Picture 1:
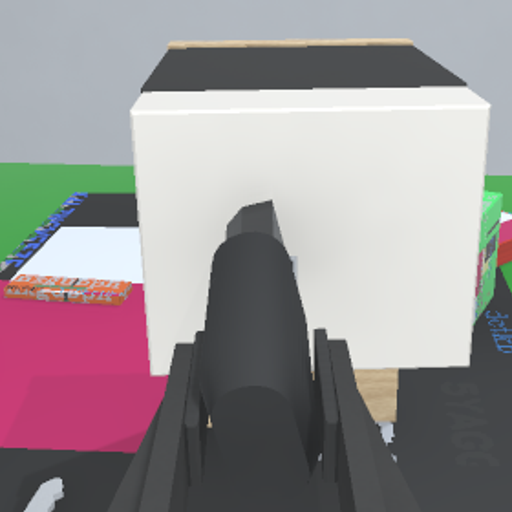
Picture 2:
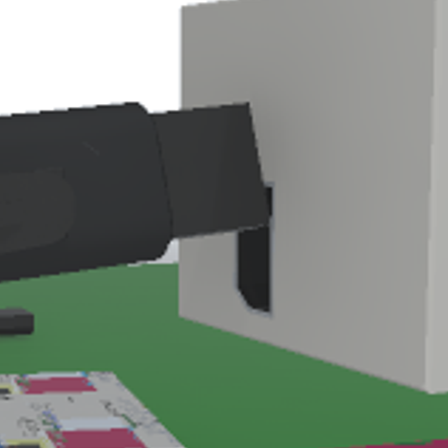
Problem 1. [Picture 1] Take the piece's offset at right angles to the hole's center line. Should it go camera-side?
No.
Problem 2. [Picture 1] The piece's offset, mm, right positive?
-1.1 mm
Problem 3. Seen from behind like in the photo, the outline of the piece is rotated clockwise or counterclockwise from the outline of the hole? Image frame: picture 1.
counterclockwise
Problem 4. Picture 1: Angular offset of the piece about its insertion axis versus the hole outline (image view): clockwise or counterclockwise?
counterclockwise
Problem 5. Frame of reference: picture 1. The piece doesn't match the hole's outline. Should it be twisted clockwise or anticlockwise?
clockwise
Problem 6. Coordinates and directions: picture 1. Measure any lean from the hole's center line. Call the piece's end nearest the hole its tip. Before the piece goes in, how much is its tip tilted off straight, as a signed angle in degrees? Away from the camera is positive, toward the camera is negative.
-4°
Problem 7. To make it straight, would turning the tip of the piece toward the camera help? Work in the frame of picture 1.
No
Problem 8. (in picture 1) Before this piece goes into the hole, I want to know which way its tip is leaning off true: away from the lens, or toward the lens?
Toward the lens
